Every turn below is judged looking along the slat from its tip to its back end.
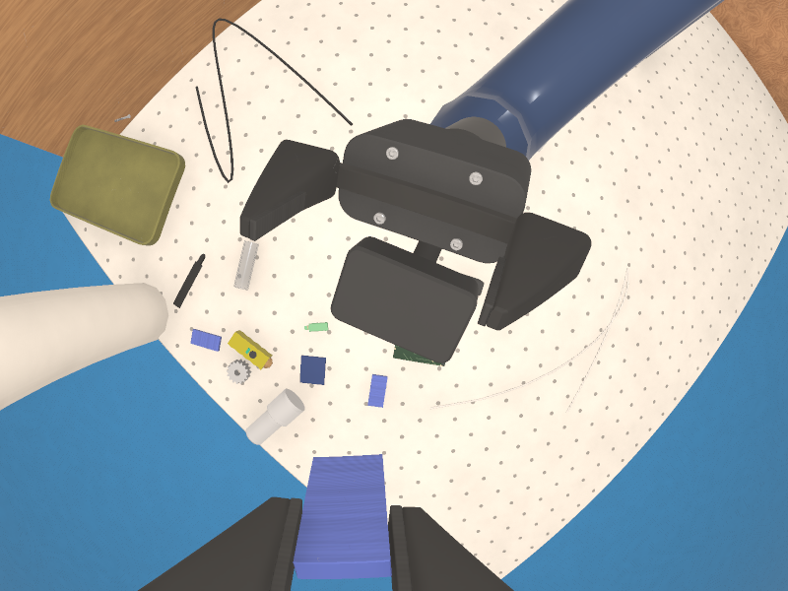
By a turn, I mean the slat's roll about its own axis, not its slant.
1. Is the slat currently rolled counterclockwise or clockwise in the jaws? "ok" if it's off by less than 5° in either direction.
clockwise
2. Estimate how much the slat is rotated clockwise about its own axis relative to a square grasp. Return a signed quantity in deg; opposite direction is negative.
8.4
